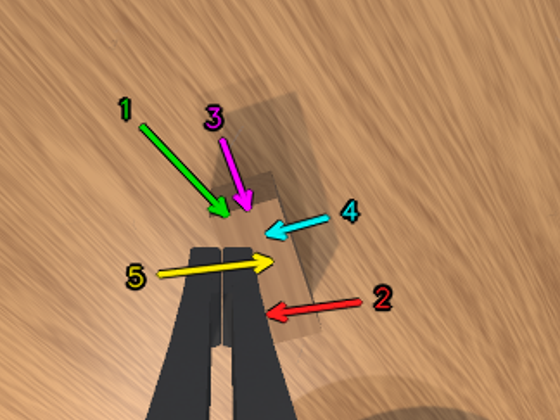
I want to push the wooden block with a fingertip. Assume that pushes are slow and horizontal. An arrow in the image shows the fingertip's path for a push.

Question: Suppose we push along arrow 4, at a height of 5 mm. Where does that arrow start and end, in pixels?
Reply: From (326, 218) to (268, 233)

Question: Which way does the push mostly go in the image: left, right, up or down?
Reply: left

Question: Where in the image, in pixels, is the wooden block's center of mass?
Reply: (267, 261)

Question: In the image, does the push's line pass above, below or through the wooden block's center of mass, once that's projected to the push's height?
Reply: Above it

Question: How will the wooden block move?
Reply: It slides, and turns counterclockwise by about 15° (seen from above).
